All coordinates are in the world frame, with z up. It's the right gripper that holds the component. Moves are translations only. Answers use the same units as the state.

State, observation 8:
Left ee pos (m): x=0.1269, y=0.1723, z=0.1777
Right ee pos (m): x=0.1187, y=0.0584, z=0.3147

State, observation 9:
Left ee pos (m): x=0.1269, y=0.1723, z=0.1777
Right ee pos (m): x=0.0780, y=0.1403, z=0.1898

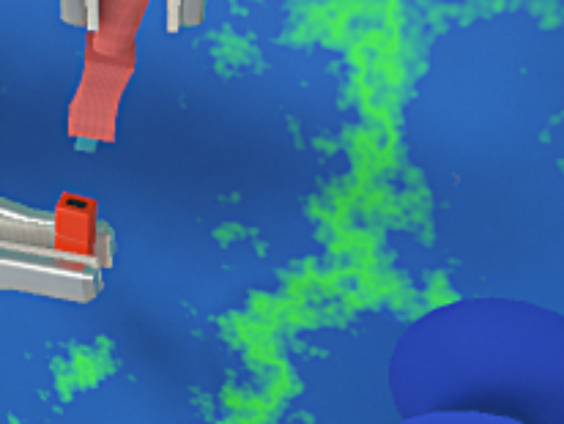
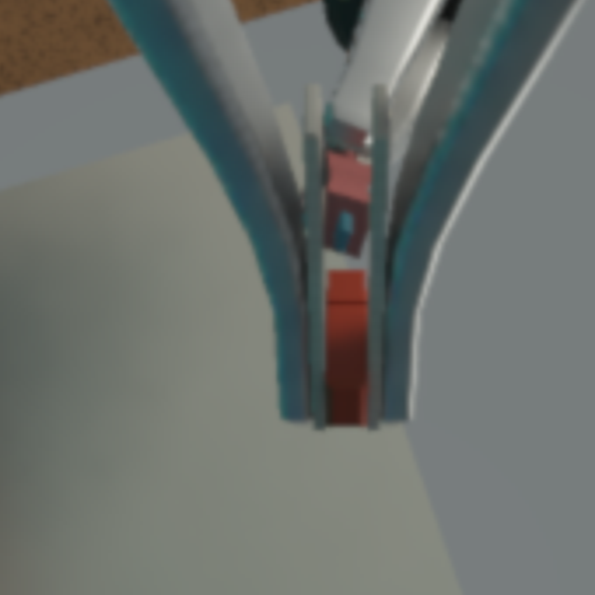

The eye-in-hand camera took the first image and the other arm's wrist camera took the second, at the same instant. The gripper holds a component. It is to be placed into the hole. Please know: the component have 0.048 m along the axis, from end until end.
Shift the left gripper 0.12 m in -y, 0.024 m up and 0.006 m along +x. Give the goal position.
x=0.1329, y=0.0523, z=0.2017
